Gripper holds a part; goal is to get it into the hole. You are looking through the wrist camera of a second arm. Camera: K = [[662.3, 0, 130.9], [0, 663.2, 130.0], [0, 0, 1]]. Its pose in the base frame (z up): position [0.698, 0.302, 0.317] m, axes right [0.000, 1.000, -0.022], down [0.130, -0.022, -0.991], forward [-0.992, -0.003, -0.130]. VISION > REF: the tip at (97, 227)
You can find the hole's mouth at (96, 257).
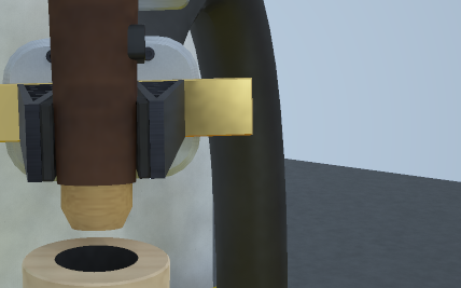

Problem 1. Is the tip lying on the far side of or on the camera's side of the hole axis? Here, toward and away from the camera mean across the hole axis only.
Far side
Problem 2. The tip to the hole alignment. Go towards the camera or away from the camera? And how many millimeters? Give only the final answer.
5 mm towards
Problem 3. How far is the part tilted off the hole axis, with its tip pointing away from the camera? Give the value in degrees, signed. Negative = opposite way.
-7
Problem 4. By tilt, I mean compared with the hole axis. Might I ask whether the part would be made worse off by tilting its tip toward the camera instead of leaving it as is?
Yes
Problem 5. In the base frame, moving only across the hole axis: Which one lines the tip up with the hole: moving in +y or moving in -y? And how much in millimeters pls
0 mm
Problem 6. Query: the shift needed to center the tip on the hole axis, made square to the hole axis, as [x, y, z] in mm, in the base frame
[4.6, 0.0, 0.0]
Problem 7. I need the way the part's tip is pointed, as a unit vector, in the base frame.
[0.13, 0.00, -0.99]
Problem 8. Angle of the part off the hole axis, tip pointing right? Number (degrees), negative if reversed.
1
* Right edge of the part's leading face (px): (122, 226)
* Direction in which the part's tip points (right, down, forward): [0.02, 1.00, 0.00]
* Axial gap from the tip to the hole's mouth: 5 mm
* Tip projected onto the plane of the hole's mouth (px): (97, 250)
